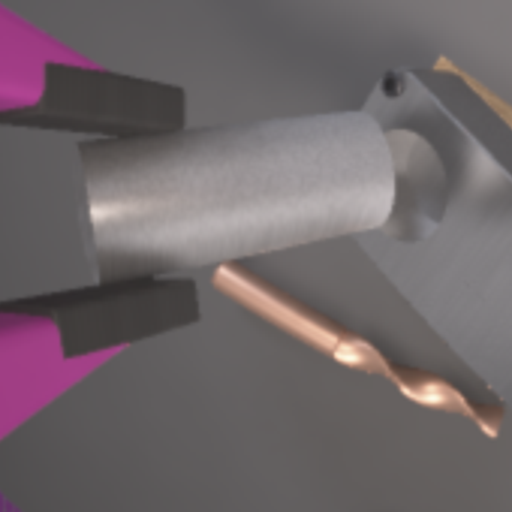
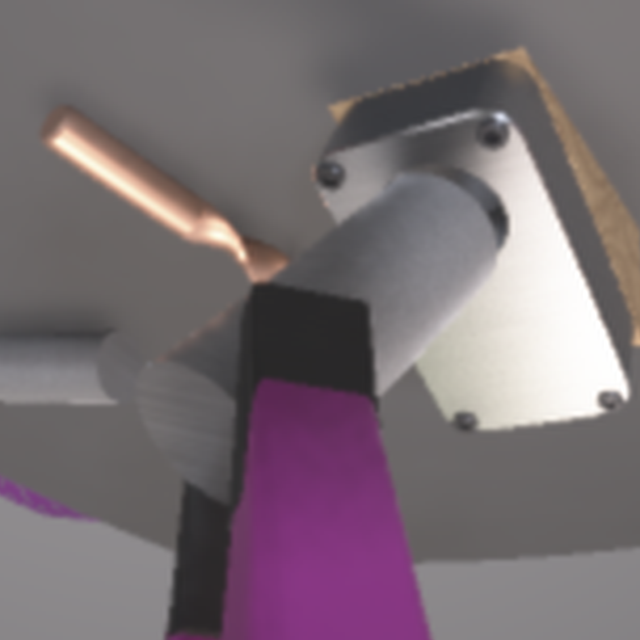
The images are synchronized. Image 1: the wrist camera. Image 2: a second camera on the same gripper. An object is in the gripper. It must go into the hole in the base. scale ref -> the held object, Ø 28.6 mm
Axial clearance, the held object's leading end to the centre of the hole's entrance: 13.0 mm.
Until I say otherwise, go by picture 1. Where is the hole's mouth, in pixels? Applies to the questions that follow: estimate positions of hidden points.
[401, 186]
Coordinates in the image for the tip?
[363, 169]
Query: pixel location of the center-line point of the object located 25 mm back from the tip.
[271, 184]
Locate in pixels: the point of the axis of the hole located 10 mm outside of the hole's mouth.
[377, 191]
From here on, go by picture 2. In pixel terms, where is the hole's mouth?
[442, 220]
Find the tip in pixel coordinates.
[434, 237]
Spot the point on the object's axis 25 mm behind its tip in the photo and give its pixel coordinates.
[365, 300]
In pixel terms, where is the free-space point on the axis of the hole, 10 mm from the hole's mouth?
[432, 249]
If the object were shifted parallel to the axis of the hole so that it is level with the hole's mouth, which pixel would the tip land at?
[447, 199]
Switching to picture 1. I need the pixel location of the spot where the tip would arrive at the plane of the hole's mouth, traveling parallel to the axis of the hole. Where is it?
[395, 163]
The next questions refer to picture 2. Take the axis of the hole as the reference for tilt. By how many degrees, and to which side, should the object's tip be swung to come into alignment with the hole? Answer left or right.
19 degrees, left
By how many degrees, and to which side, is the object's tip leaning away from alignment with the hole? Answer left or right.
19 degrees, right
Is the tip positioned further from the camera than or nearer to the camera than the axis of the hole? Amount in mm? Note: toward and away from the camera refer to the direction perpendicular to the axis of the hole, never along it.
6.0 mm nearer
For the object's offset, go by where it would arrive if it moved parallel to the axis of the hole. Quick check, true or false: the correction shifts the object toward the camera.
False
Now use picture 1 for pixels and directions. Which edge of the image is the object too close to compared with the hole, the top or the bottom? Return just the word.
top
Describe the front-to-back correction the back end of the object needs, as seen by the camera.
Leaning toward the camera
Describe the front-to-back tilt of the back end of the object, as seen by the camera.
Leaning away from the camera
